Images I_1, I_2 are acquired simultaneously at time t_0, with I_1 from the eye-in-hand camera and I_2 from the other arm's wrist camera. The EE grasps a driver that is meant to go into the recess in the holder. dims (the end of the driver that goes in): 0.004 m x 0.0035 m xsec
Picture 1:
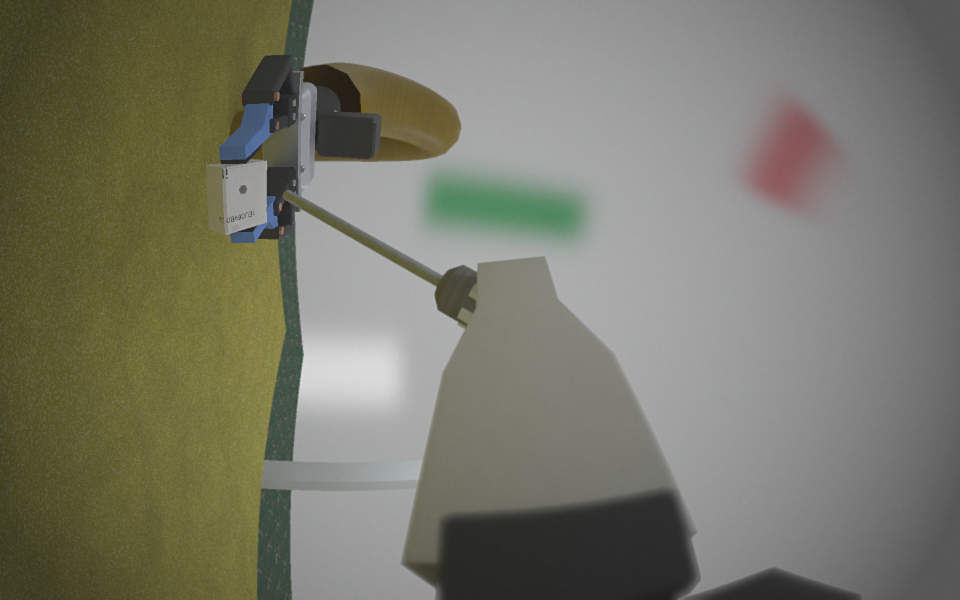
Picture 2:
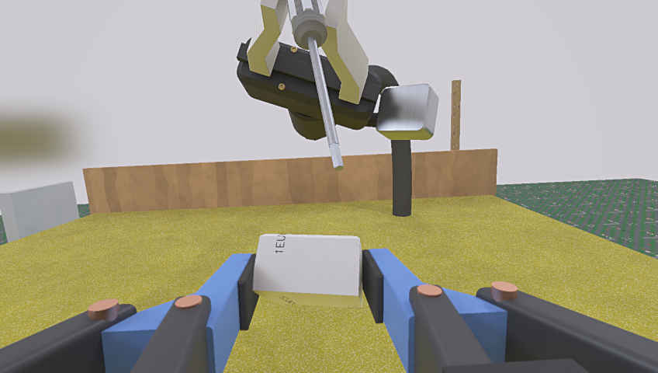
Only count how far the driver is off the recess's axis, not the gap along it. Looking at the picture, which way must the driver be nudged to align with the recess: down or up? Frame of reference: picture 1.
Down
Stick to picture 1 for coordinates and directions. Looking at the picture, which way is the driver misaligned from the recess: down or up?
Up
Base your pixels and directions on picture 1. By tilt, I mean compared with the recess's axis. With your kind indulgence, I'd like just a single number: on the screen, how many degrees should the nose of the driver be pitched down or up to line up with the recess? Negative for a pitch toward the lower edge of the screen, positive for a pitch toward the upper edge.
-12°
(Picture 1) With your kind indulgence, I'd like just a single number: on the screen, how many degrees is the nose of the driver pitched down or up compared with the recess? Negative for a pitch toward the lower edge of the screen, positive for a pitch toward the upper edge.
+12°
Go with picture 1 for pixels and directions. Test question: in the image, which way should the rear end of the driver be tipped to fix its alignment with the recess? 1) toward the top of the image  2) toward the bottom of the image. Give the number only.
1
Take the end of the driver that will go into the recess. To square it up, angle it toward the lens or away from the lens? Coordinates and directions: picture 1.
Away from the lens
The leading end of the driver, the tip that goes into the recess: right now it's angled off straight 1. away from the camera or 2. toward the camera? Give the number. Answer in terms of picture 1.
2
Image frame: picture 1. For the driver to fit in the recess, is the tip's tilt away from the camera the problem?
No
